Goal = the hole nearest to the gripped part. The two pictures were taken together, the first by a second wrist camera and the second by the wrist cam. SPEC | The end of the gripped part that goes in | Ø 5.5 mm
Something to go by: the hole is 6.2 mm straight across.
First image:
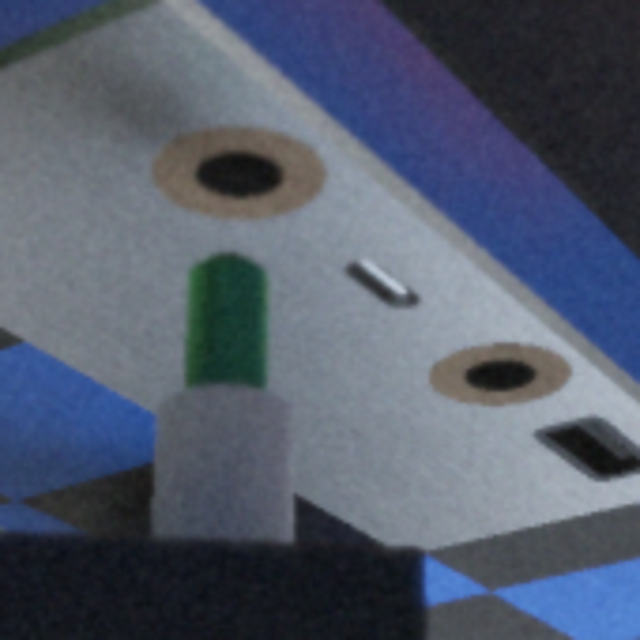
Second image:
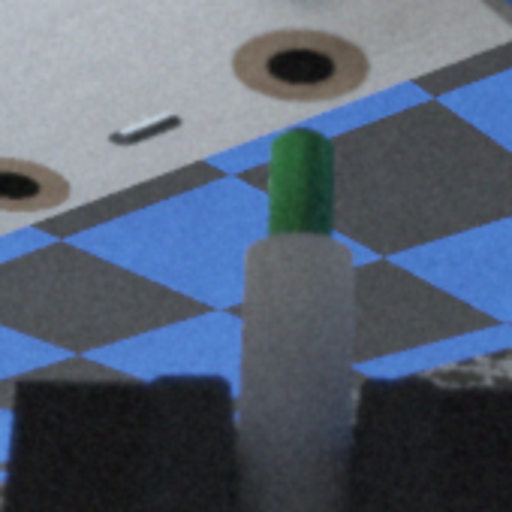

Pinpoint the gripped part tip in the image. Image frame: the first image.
[228, 266]

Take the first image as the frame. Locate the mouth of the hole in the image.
[239, 174]

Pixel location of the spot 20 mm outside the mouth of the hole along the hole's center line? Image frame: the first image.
[235, 438]

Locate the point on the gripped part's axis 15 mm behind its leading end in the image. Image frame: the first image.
[224, 471]

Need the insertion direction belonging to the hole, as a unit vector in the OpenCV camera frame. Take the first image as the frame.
[-0.01, -0.90, 0.43]

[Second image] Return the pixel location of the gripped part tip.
[302, 138]

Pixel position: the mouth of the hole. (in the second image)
[301, 66]

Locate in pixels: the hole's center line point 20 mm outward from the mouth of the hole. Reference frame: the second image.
[295, 276]

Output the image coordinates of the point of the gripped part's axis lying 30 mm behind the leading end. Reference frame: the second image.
[293, 482]

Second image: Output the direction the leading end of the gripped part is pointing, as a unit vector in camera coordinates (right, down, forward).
[-0.01, -0.90, 0.43]

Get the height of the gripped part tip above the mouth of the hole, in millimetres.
7.5 mm

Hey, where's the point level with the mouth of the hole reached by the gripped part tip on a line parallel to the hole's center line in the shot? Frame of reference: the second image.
[304, 62]

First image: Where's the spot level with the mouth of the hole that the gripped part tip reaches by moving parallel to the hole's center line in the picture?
[230, 171]

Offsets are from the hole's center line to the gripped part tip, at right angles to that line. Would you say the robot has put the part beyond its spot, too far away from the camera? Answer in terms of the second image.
No

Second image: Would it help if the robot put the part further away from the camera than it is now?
Yes

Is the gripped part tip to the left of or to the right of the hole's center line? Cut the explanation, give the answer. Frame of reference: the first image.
left
